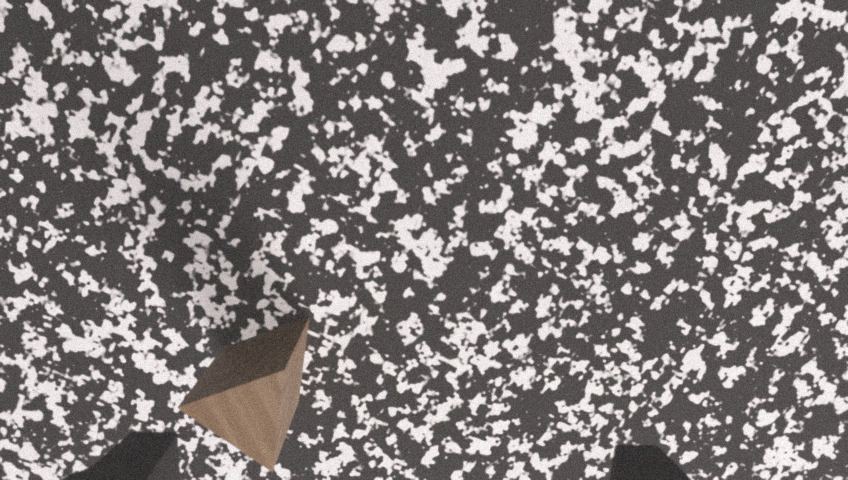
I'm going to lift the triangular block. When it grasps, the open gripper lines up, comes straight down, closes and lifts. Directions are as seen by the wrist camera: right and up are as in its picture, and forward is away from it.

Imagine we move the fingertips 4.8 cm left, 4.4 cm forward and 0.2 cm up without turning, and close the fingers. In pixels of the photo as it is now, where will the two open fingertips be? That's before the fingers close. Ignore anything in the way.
(77, 391) and (394, 400)

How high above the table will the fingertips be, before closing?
2.8 cm

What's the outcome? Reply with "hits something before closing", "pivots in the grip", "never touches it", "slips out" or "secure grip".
secure grip

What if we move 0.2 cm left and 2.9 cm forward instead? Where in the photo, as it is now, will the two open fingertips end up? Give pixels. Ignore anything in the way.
(218, 415) and (565, 424)
